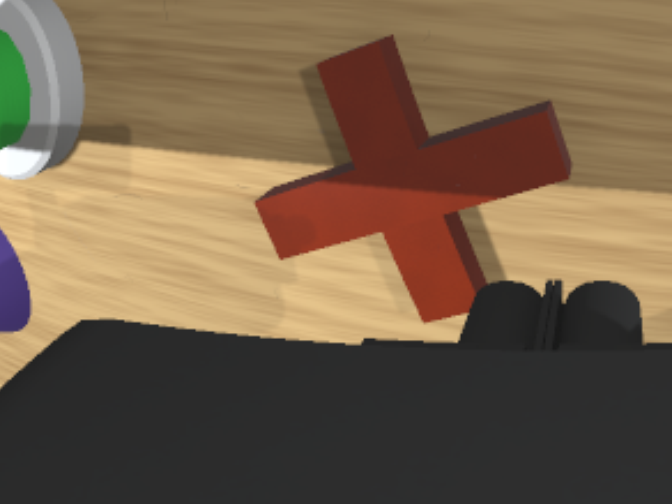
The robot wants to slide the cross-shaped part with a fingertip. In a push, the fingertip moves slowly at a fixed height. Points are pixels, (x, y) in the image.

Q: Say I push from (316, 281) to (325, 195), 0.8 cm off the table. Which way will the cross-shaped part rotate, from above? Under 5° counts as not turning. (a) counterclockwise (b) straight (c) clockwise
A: c
